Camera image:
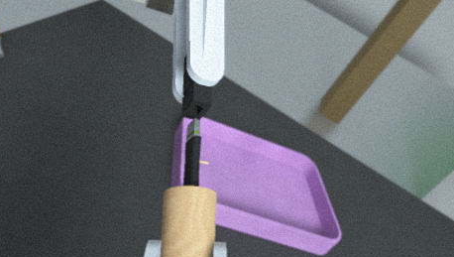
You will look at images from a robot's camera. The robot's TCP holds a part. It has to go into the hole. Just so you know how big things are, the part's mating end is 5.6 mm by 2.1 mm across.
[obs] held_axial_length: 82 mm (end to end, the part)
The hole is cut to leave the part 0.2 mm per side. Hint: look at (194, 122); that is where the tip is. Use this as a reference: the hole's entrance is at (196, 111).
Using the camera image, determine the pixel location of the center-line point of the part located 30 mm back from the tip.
(188, 233)

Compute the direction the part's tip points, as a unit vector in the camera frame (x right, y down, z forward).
[0.03, -0.80, 0.60]

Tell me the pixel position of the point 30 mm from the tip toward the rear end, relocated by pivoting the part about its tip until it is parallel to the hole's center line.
(192, 230)

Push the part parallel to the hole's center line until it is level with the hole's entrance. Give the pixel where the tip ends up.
(194, 113)

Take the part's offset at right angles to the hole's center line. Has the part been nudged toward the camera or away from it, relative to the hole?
Away from it

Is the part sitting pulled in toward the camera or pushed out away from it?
Pushed out away from the camera, 1 mm.

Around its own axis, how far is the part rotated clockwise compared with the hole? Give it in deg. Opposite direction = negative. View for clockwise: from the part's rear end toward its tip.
2

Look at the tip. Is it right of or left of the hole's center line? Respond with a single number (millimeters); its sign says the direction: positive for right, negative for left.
-1

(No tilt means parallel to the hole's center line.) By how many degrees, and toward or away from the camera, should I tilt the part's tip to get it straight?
5 degrees, away from the camera.

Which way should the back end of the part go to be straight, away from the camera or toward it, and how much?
Toward the camera, 5 degrees.
